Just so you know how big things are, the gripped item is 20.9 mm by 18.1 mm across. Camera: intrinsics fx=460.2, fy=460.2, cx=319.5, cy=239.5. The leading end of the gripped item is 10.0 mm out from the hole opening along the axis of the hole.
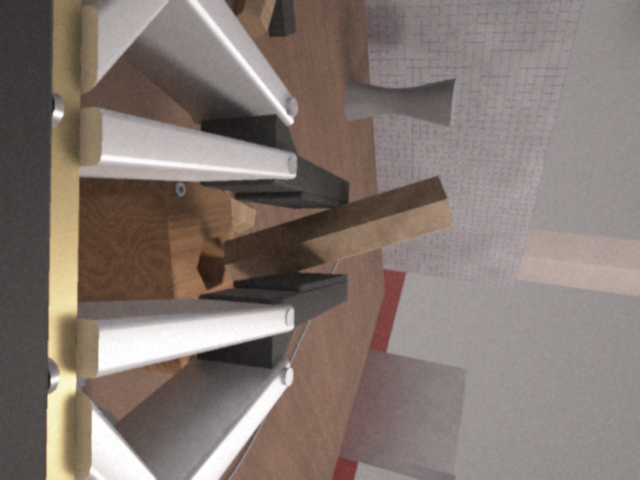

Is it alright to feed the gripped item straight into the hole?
Not yet. Swing the gripped item's back end 18° down in the image and 9° toward the camera, pivoting on its tip. Roll it 9° counterclockwise, as seen from its back end. Move the gripped item 1.0 mm away from the camera. Then guide it straight in.
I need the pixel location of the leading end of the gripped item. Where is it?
(234, 264)
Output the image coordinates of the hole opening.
(213, 262)
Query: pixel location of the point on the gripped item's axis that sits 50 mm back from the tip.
(361, 227)
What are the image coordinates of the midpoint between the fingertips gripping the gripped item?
(319, 240)
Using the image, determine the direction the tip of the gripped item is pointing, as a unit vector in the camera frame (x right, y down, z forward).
[-0.95, 0.28, 0.16]
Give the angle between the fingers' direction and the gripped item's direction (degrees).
102°
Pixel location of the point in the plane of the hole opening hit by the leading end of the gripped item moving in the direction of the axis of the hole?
(212, 263)
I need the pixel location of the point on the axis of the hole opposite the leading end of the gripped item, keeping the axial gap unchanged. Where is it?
(236, 263)
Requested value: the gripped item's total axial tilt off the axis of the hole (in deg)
20°
